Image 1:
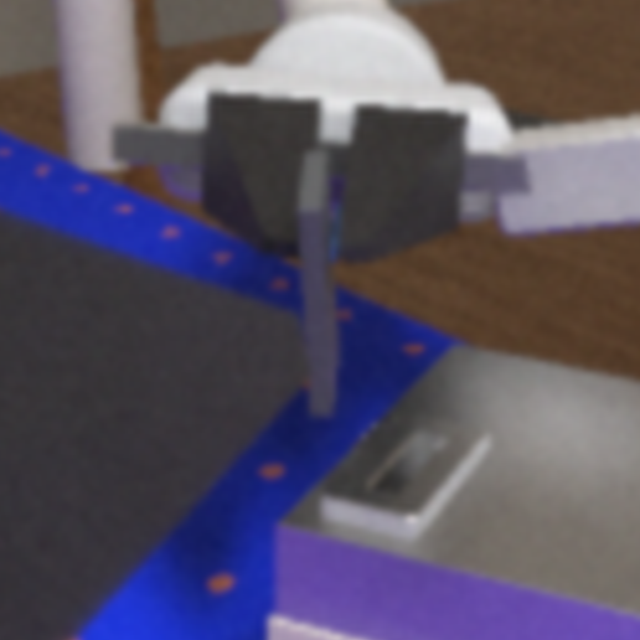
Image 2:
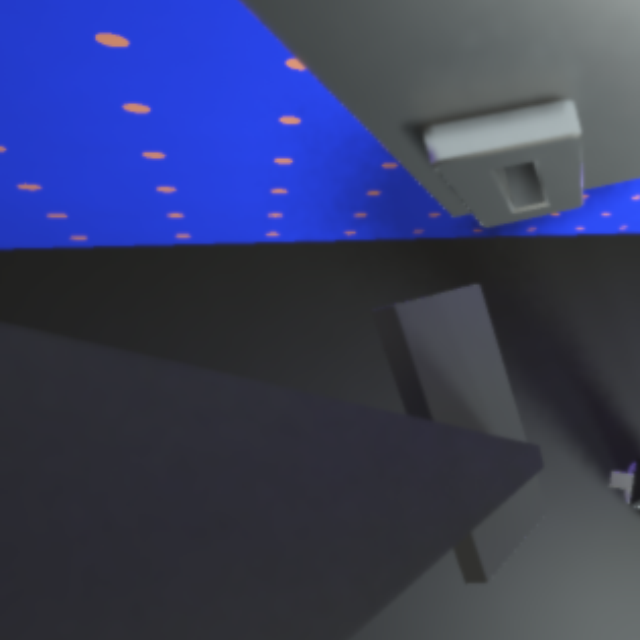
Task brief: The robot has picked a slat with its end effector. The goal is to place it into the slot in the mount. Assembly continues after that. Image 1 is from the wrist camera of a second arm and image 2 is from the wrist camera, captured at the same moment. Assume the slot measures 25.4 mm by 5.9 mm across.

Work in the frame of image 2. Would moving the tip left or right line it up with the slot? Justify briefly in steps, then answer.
Tip at (430, 295), slot at (523, 190)
Gap along the axis ≈ 13.9 mm
Pushed straight in, it lands at (408, 214)
Its miss has a component of 117.4 px left
Scale that way ≈ 6.09 px/mm
Offset = 117.4 / 6.09 = 19.3 mm
Answer: right

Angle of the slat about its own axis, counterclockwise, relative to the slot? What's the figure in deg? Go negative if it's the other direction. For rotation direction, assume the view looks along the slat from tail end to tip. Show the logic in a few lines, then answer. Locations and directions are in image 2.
Across its tip, its midline runs from (419, 297) to (441, 292)
Matched to the slot, that would run from (417, 298) to (444, 292)
So it's rolled about 24° counterclockwise
Answer: 24

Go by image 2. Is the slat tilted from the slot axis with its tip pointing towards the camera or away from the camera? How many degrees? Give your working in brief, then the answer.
If it were straight, the slat would be seen about 81° from end-on
It's seen about 90° from end-on
Its tail end leans 90 - 81 = 9° away from the camera, so its tip points towards the camera
Answer: towards, 9°

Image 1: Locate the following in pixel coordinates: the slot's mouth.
(408, 460)

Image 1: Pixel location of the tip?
(325, 381)

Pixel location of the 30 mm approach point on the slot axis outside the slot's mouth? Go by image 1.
(412, 328)

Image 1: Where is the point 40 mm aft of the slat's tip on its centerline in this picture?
(315, 214)

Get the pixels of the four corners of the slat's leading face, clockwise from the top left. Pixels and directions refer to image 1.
(317, 349), (338, 349), (333, 415), (311, 416)

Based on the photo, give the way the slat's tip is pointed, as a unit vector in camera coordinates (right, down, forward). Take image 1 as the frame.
[-0.01, 0.89, 0.46]

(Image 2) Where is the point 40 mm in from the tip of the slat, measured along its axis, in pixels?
(498, 506)

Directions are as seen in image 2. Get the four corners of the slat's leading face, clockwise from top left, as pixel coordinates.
(370, 310), (459, 288), (479, 283), (394, 304)

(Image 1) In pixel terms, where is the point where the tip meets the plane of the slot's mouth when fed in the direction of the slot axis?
(324, 440)
